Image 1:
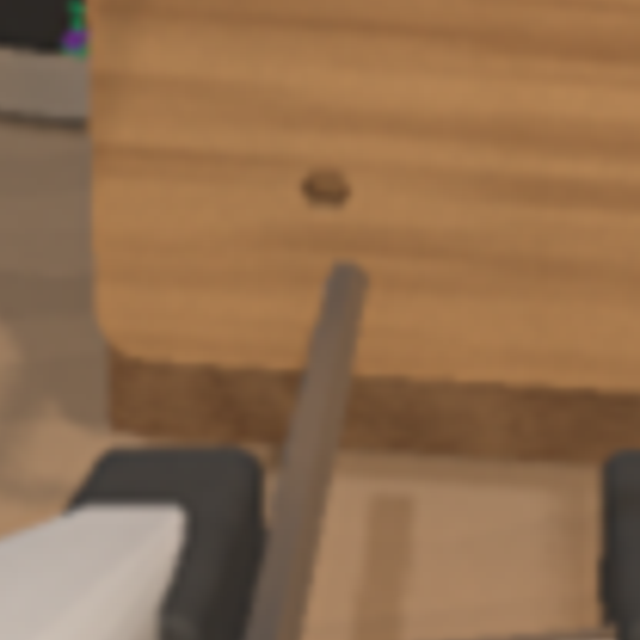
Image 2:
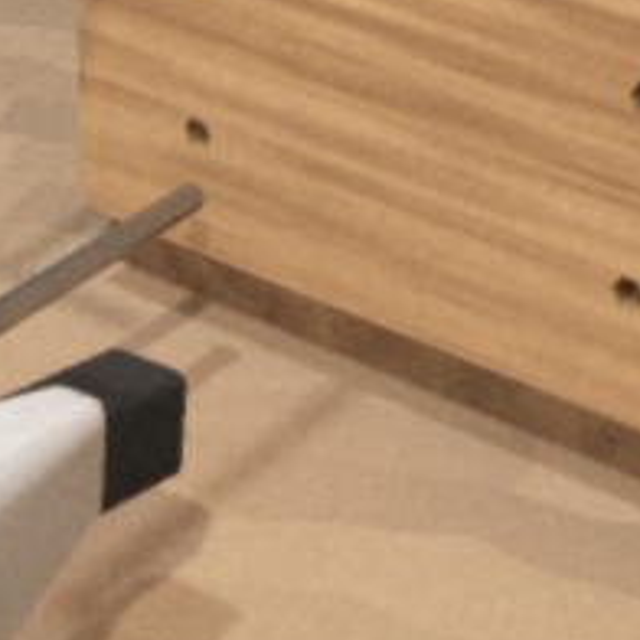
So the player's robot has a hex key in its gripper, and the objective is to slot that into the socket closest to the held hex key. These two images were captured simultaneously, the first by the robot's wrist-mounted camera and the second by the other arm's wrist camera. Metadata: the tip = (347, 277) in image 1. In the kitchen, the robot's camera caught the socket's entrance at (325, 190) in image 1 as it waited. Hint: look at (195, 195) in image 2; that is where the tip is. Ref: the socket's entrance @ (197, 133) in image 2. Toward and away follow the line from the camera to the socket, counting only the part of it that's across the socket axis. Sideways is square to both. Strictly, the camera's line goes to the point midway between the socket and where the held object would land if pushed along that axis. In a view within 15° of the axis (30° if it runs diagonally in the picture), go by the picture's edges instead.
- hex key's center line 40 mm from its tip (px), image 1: (281, 589)
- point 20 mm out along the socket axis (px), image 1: (296, 307)
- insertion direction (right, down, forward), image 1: [0.01, -0.44, 0.90]
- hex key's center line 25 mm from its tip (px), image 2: (29, 297)
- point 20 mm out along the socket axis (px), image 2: (69, 209)
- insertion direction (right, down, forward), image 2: [0.54, -0.32, 0.78]
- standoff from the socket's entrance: 2.8 mm
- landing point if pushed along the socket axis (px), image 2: (212, 184)
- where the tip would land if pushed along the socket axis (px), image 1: (350, 262)

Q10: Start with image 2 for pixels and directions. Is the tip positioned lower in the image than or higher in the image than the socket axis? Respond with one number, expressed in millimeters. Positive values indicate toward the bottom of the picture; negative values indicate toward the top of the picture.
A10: 5.4

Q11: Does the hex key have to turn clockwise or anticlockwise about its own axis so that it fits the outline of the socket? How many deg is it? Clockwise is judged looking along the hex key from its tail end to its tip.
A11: Hard to tell from this view: somewhere between 31 degrees clockwise and 3 degrees anticlockwise. A closer look or another angle would help.

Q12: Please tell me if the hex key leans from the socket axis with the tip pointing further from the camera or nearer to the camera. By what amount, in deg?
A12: 0 degrees

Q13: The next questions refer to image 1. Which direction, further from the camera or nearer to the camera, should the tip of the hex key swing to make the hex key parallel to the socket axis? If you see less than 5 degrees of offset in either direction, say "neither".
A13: neither
